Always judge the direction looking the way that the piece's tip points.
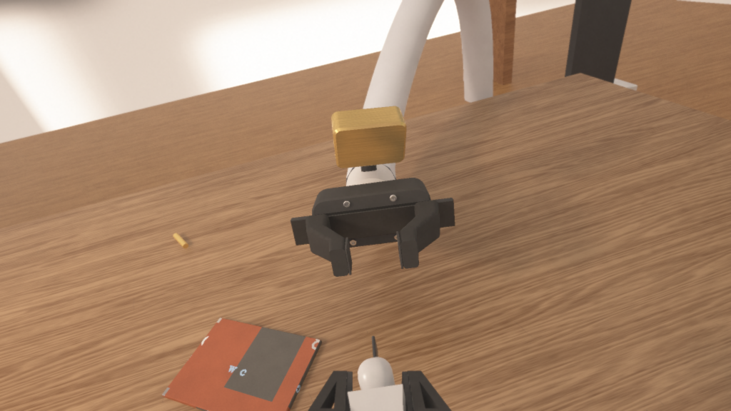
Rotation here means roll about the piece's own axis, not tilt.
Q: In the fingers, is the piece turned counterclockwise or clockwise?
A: Counterclockwise

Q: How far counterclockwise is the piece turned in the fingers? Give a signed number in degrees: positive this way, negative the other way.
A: 10.0

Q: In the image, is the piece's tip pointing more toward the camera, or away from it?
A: Away
